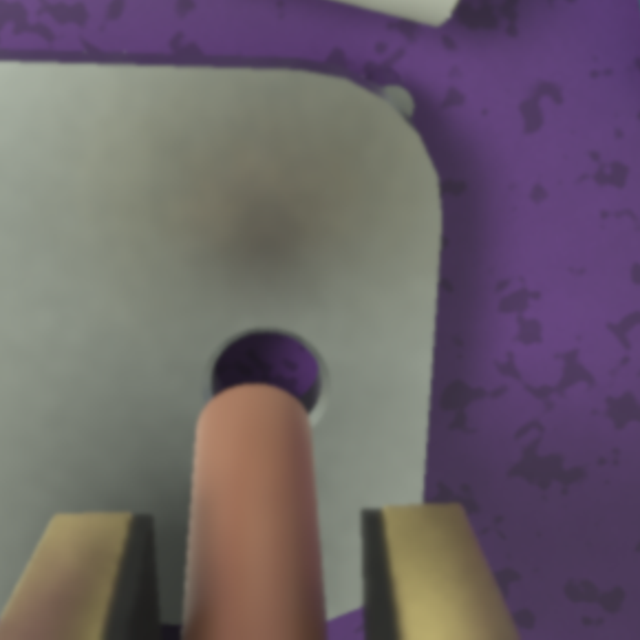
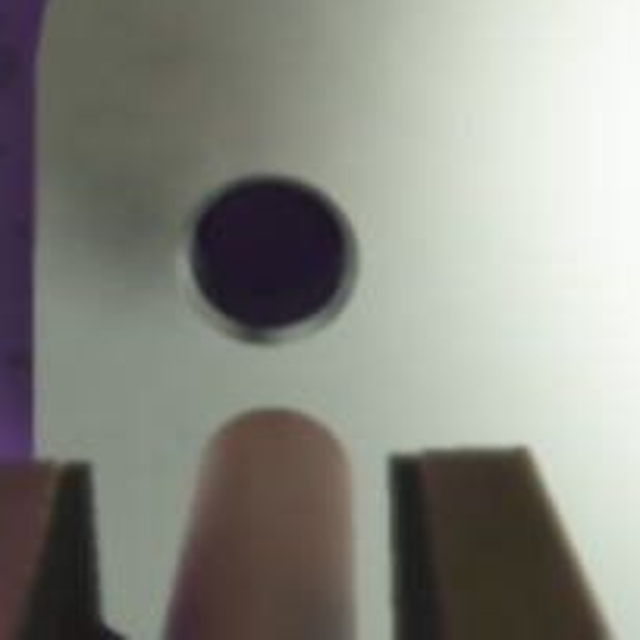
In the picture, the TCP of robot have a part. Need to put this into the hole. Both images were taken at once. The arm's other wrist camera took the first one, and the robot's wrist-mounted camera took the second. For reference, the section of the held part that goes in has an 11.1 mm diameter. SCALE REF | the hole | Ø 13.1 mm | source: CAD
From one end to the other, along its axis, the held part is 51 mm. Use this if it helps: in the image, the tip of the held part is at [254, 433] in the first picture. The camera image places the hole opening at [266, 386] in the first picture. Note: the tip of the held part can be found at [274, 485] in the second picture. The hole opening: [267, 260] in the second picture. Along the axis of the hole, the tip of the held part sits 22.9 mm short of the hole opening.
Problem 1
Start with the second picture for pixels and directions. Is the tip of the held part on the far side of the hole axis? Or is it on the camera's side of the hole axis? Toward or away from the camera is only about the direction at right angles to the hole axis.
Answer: far side
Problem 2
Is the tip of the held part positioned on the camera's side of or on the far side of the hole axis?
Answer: far side
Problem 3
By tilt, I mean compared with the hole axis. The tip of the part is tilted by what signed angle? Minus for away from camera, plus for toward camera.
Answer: -7°
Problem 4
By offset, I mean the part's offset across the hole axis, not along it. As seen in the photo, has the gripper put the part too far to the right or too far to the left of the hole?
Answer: It has put it too far to the right.
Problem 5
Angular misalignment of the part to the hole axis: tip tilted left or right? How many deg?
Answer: right, 1 degree
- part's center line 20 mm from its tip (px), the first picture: [254, 585]
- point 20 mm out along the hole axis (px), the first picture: [264, 479]
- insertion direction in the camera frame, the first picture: [0.01, -0.25, 0.97]
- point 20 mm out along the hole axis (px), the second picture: [261, 376]
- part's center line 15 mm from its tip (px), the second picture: [264, 589]
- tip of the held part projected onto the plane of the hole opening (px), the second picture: [278, 336]
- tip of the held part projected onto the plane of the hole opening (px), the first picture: [258, 334]
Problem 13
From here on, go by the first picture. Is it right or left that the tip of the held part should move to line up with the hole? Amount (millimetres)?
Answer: right, 1 mm
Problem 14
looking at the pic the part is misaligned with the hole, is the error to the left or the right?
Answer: to the left
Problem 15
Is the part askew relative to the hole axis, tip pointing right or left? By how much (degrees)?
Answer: left, 1 degree
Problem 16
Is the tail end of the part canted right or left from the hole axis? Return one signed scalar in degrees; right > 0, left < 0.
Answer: 1
